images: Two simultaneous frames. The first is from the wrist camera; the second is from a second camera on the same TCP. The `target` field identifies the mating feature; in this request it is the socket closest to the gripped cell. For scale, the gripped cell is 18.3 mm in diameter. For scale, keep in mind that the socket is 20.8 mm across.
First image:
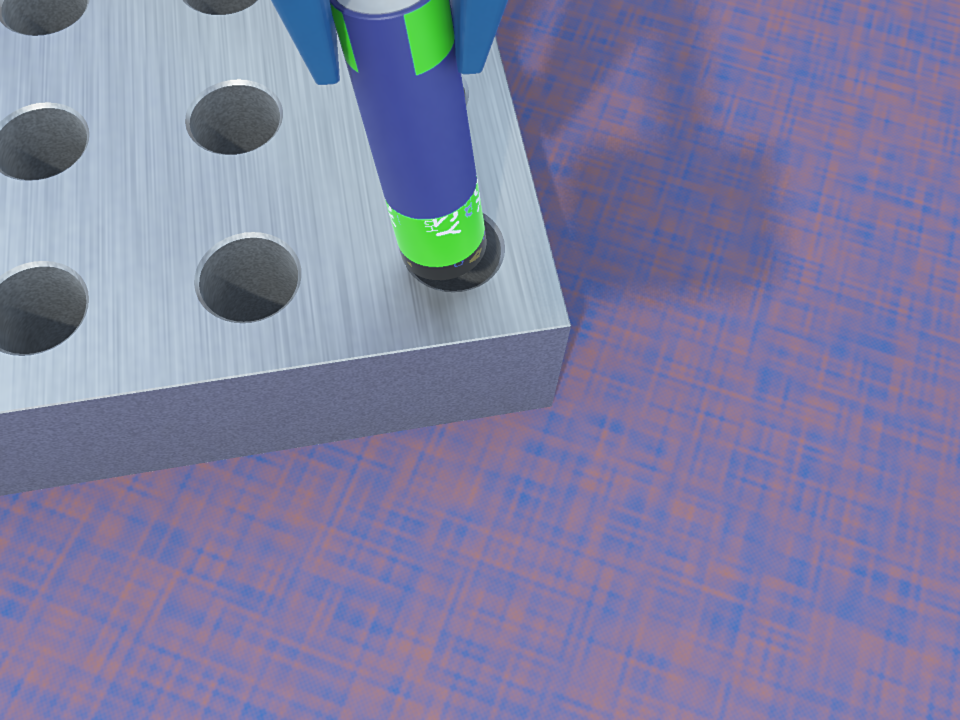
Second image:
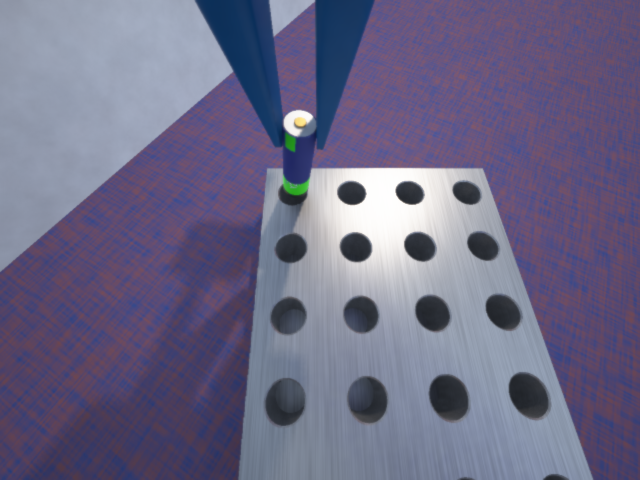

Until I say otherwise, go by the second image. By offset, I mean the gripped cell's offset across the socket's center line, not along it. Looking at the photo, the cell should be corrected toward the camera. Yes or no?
Yes

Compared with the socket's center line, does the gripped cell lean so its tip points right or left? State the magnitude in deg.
left, 5 deg

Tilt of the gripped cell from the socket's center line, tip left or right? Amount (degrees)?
left, 5 deg

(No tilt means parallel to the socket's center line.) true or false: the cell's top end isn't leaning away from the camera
true

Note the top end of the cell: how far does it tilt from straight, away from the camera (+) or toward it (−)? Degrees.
-7°
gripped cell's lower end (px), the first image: (443,246)
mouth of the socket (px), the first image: (453,247)
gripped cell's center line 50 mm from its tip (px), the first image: (402,56)
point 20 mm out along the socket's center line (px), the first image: (453,191)
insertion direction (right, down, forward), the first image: [-0.02, 0.44, 0.90]
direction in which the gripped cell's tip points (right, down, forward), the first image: [0.10, 0.51, 0.85]
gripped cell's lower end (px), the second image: (295,187)
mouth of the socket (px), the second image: (292,192)
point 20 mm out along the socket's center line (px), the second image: (290,176)
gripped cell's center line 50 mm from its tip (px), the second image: (298,142)
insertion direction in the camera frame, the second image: [-0.02, 0.44, 0.90]
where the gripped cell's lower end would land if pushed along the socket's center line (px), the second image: (296,190)
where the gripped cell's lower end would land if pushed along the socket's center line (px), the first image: (443,257)
